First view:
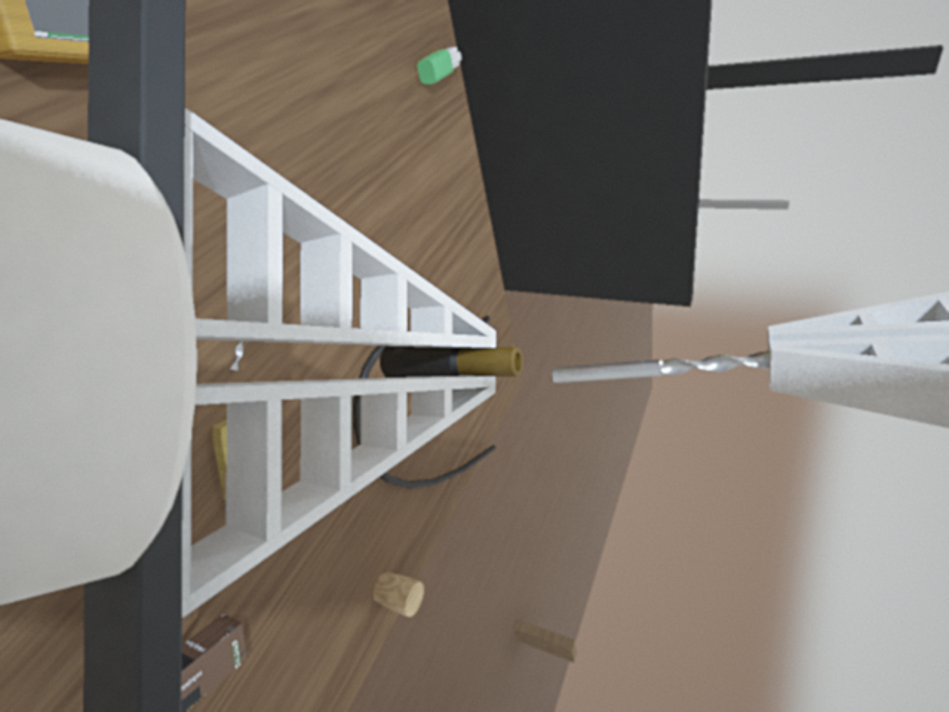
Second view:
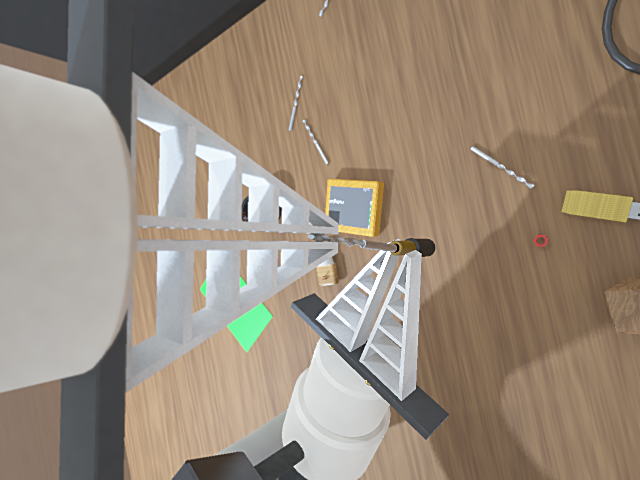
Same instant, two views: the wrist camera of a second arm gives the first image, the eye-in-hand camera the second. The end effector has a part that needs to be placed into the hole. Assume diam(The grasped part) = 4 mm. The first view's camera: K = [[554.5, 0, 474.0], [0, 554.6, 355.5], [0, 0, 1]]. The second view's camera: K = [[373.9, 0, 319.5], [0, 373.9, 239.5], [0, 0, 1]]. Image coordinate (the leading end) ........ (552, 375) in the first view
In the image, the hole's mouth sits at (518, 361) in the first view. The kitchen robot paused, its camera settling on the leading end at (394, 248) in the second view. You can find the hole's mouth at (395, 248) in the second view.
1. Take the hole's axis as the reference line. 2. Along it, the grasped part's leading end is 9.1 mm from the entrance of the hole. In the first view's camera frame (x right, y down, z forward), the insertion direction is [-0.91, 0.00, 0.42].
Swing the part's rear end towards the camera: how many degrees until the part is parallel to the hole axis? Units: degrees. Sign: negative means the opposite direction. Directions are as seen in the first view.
2
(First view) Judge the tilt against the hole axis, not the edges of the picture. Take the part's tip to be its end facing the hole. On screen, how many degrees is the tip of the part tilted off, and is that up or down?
5°, down
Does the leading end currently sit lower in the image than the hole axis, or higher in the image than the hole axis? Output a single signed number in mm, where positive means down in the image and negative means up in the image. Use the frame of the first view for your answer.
3.6
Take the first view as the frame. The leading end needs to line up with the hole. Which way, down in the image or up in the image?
up
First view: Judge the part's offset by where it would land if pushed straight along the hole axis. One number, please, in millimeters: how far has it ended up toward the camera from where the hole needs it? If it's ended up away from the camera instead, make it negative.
-2.2 mm
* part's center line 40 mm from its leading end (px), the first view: (716, 363)
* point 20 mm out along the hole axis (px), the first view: (591, 361)
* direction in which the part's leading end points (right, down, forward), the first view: [-0.92, 0.08, 0.38]
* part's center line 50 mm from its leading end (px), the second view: (330, 239)
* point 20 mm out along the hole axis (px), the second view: (375, 248)
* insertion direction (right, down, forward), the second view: [0.64, 0.01, 0.77]
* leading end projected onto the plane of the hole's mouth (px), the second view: (402, 248)
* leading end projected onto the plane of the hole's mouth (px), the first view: (520, 375)
